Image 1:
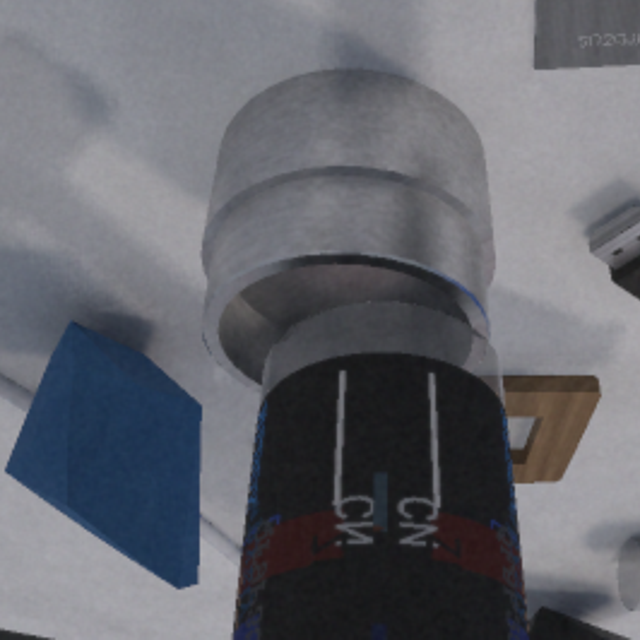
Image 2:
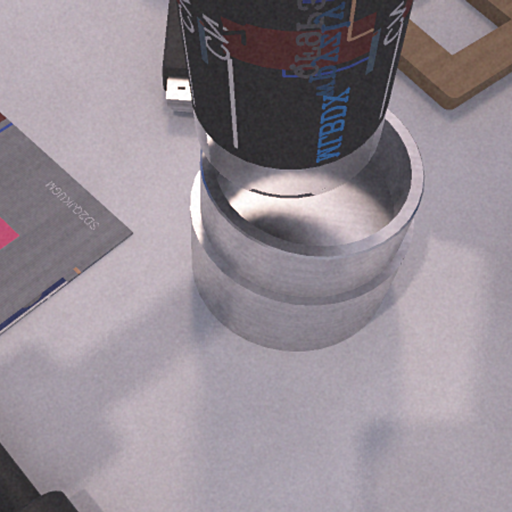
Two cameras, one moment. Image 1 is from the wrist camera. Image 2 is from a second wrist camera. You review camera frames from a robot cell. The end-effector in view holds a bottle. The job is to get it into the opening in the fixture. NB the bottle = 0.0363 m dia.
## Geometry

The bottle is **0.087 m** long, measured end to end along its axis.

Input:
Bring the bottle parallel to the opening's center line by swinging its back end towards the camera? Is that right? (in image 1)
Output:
no

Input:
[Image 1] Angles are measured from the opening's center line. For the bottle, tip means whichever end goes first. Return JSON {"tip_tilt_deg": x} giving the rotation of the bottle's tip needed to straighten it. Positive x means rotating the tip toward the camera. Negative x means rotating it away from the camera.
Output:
{"tip_tilt_deg": 7}

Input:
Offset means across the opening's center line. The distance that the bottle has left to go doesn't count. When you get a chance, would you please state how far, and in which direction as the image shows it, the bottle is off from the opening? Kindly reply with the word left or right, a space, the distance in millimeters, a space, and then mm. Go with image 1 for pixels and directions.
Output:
right 6.0 mm

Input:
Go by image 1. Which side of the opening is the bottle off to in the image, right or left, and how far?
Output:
Right, 6.0 mm

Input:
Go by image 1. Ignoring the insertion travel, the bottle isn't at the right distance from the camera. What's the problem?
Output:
It's too close to the camera.
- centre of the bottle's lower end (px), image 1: (382, 372)
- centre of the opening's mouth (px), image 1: (345, 343)
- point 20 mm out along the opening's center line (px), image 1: (341, 452)
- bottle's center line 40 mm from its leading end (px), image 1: (381, 608)
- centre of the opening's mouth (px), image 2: (313, 161)
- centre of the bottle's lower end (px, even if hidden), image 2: (288, 124)
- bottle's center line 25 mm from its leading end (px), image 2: (292, 25)
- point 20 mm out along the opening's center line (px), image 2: (330, 88)
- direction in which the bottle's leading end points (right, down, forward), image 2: [0.01, 0.35, 0.94]
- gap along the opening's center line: 7.4 mm
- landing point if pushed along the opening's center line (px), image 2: (284, 150)
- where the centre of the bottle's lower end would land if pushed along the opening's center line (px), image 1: (382, 333)

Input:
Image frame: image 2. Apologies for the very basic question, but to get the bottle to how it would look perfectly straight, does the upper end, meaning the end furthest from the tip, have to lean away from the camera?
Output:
Yes

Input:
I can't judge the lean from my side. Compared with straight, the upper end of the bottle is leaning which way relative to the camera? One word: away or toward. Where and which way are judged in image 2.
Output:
toward
